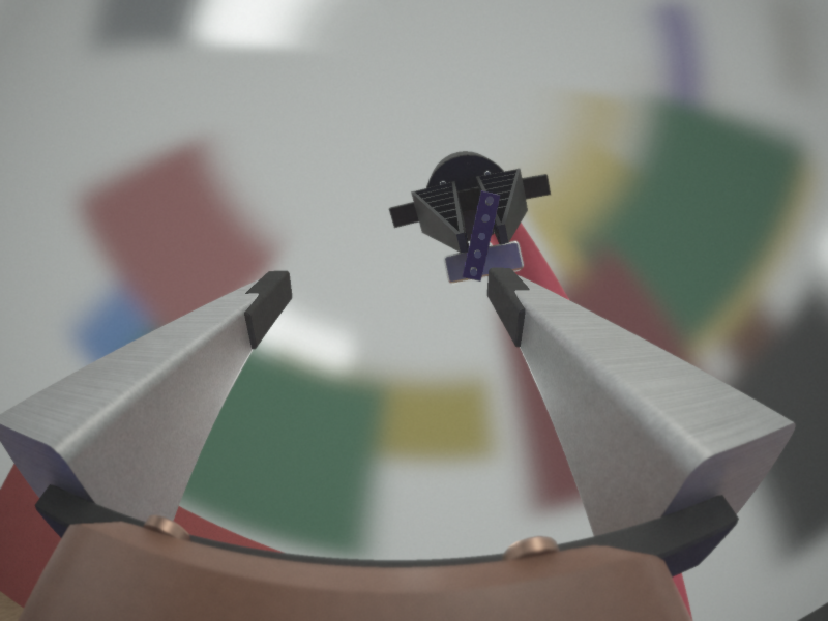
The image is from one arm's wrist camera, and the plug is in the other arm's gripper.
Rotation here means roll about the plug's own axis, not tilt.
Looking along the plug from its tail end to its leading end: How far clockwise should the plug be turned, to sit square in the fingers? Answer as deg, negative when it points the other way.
25
